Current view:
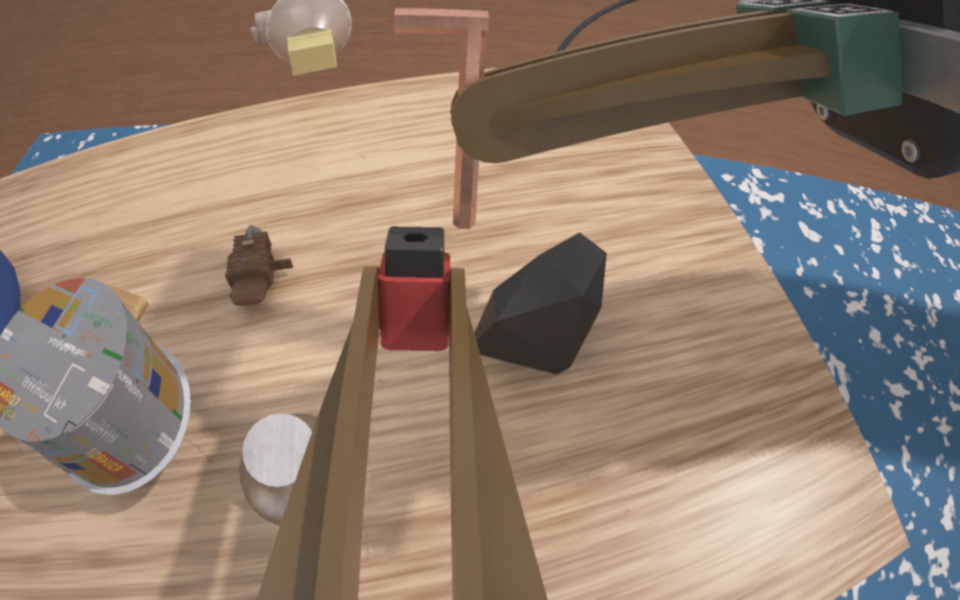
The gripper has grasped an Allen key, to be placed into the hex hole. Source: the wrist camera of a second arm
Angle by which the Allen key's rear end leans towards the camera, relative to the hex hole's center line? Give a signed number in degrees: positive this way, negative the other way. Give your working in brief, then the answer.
If it were straight, the Allen key would be seen about 67° from end-on
It's seen about 66° from end-on
Its rear end leans 67 - 66 = 1° closer to the camera, so its leading end points farther from the camera
Answer: 1

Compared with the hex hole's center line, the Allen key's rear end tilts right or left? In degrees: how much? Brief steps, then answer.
Leading end at [463, 225]
30 mm back along its center line: [471, 80]
If it were straight, that would be at [472, 79]
The difference has a component of 0.7 px left
At about 5.38 px/mm, that's 0.7 / 5.38 = 0.1 mm
Its rear end leans asin(0.1 / 30) = 0° that way
Answer: 0°

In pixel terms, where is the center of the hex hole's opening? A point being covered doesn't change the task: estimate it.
[415, 236]

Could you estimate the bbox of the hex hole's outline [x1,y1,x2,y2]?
[403, 231, 427, 241]

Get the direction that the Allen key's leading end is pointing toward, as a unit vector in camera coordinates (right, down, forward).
[-0.06, 0.85, 0.53]

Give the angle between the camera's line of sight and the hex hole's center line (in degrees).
66

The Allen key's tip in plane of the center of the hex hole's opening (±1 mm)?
no

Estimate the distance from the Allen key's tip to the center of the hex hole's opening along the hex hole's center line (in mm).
2.7

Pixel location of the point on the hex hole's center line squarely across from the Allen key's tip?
[415, 224]

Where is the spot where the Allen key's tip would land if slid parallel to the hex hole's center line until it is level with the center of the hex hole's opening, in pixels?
[463, 237]
